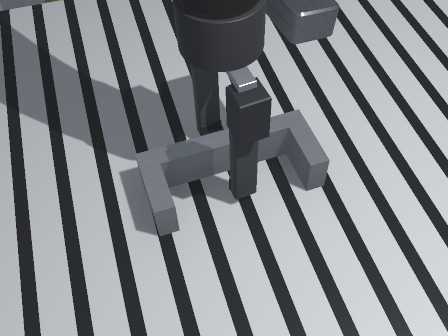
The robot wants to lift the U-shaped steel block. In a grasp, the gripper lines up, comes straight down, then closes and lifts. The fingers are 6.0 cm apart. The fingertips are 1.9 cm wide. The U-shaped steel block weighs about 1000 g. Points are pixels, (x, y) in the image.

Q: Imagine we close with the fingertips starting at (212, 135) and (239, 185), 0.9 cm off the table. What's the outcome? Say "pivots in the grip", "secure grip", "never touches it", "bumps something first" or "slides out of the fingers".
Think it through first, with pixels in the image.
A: Way in: clear.
The fingers overlap it by 2.6 cm from their tips.
Width at the pads: 1.7 cm
Once gripped, the pads press on it head-on.
Weight: about 1000 g
Center of mass: (227, 161), 1.1 cm horizontally from the middle of where it's gripped
The pads can hold that.
Answer: secure grip
